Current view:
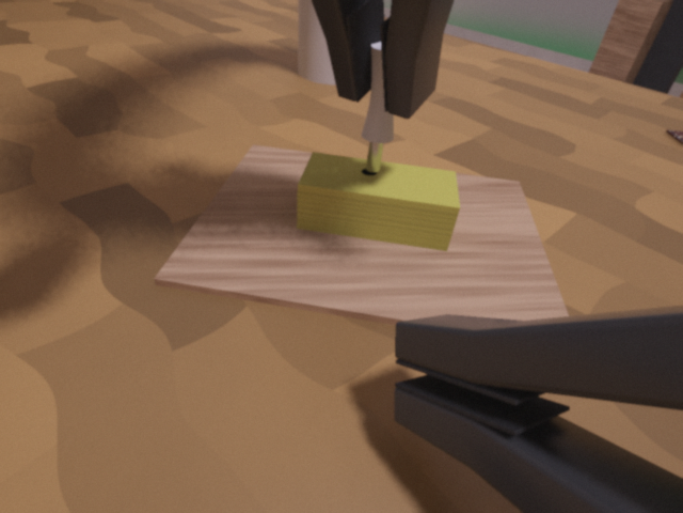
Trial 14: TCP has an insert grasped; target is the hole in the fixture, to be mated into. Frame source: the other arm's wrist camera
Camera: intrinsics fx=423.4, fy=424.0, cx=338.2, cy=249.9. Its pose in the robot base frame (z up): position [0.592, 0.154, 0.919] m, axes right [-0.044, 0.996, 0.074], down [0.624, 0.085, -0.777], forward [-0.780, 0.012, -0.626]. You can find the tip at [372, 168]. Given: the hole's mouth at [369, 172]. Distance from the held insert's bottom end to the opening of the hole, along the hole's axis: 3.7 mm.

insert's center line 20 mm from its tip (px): [378, 126]
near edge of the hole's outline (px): [368, 175]
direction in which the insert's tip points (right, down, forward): [-0.07, 0.78, 0.63]
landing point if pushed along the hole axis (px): [371, 176]
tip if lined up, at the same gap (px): [370, 164]

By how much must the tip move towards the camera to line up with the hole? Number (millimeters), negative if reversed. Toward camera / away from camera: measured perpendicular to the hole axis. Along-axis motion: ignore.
-3.6

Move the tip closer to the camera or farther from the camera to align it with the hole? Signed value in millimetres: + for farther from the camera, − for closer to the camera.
3.6

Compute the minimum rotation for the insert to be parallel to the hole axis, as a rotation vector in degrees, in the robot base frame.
[0, 0, 0]
